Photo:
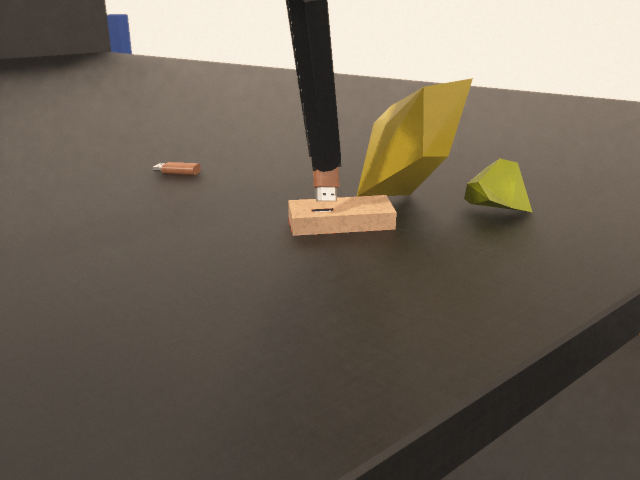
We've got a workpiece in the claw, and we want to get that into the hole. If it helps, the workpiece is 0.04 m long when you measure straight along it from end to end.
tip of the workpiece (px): (327, 201)
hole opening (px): (322, 210)
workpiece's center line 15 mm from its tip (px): (326, 178)
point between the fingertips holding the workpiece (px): (325, 161)
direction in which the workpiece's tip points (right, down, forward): [0.04, 1.00, -0.05]
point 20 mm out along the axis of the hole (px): (322, 181)
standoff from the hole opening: 9.0 mm
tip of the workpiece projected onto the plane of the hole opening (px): (327, 214)
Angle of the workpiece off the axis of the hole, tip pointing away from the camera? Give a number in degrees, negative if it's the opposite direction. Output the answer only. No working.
-29
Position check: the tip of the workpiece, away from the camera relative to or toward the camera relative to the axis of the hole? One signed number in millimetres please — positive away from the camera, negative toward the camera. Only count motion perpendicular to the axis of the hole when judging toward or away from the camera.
-6.1
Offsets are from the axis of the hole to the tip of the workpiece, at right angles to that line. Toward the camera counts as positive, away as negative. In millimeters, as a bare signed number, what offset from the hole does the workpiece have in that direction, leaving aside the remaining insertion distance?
6.1
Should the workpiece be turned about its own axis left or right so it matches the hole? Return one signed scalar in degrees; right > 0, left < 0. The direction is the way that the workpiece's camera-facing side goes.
-20
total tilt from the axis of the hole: 29 degrees
